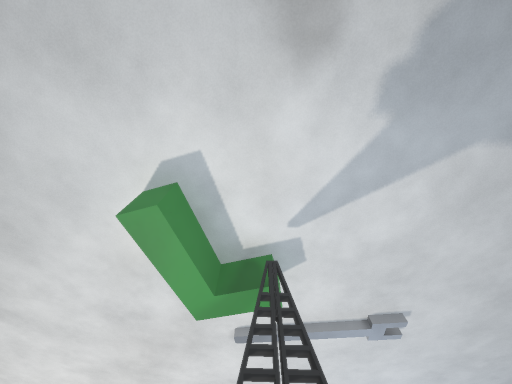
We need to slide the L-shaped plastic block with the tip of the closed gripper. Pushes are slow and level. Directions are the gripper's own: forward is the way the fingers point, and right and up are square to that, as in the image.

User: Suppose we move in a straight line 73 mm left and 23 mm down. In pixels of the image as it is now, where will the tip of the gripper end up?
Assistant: (178, 279)

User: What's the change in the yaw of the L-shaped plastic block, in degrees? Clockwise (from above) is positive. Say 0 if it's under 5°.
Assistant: 0
